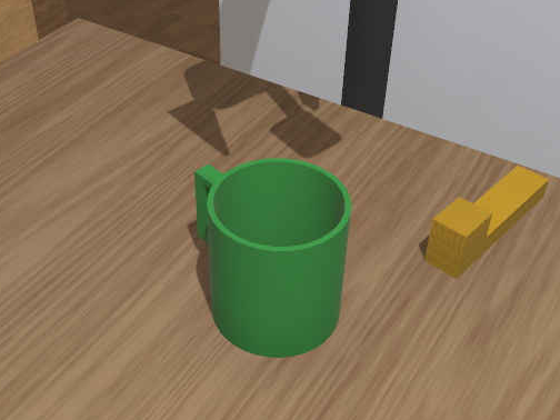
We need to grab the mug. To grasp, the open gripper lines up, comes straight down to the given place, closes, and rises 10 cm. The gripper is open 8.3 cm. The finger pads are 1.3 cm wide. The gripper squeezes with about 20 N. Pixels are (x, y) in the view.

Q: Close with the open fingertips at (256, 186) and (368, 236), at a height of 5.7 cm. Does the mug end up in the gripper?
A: No
